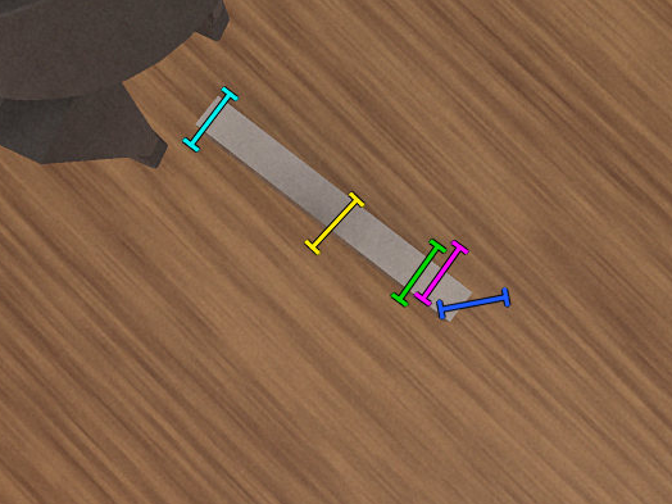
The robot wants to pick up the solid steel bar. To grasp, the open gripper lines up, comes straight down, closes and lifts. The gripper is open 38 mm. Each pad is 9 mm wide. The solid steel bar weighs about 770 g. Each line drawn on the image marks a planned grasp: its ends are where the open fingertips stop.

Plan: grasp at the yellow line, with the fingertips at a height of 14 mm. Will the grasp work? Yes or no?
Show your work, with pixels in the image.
Open fingertips: [312, 247] and [356, 199]
Way in: clear.
The fingers overlap it by 12 mm from their tips.
Width at the pads: 21 mm
Once gripped, the pads press on it head-on.
Weight: about 770 g
Center of mass: [332, 211], 6 mm horizontally from the middle of where it's gripped
The pads can hold that.
Answer: Yes
